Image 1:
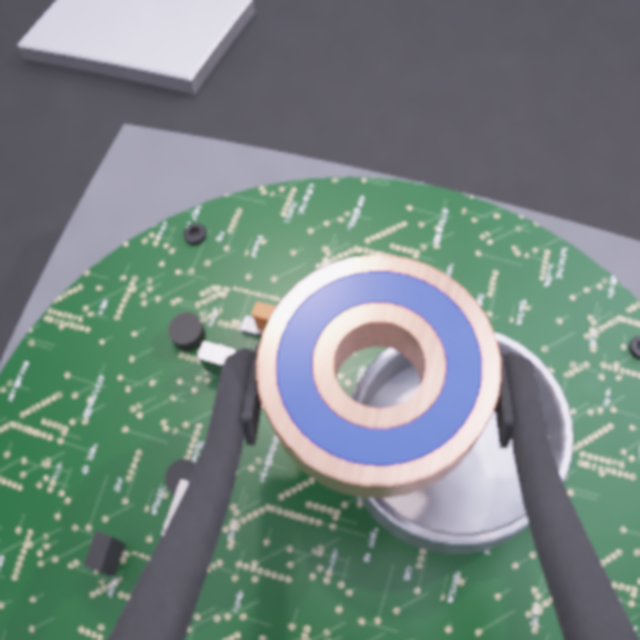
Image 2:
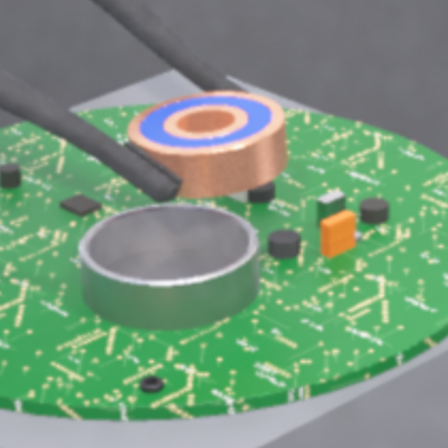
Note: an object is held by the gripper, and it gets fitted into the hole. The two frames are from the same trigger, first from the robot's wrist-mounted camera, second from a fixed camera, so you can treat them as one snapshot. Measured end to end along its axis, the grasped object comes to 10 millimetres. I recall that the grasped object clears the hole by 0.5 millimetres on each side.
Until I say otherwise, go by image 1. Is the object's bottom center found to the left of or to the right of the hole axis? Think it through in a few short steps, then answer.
Bottom at (377,386), hole at (461,429)
Gap along the axis ≈ 13.0 mm
Pushed straight in, it lands at (377,414)
Its miss has a component of 85.2 px left
Scale that way ≈ 5.94 px/mm
Offset = 85.2 / 5.94 = 14.3 mm
So: left
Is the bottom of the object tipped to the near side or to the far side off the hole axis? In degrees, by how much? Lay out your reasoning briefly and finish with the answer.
Bottom at (377,386)
10 mm back along its center line: (379,364)
If it were straight, that would be at (378,360)
The difference has a component of 3.8 px to the near side
At about 6.6 px/mm, that's 3.8 / 6.6 = 0.6 mm
Its top leans asin(0.6 / 10) = 3° that way, so its bottom points to the far side
So: far side, 3 degrees
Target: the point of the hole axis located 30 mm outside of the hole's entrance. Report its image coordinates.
(486,357)
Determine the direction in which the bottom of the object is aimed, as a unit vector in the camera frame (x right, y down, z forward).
[-0.04, 0.30, 0.95]
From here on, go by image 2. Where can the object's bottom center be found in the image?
(210,165)
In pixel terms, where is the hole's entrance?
(168,241)
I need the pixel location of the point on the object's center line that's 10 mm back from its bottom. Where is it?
(205,123)
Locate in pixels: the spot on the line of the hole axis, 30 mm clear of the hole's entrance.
(161,114)
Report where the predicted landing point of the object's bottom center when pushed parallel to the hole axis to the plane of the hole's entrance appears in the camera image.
(213,218)
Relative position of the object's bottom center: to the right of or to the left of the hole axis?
right
